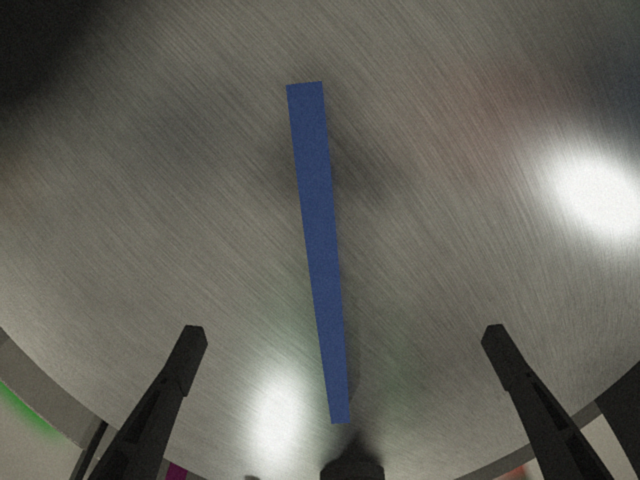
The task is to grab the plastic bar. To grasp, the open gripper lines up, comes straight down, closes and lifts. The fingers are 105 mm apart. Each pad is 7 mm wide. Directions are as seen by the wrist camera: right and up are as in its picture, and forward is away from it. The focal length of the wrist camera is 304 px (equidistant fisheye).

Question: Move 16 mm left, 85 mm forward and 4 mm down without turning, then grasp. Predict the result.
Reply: It's held firmly, and lifts cleanly.

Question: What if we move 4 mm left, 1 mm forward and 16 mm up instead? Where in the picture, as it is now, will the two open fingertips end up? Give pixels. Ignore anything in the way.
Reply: (195, 291) and (477, 293)

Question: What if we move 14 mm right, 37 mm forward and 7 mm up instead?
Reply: (260, 300) and (472, 298)

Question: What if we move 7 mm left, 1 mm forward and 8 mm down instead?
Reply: (191, 352) and (464, 354)

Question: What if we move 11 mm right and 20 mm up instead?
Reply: (231, 282) and (509, 281)
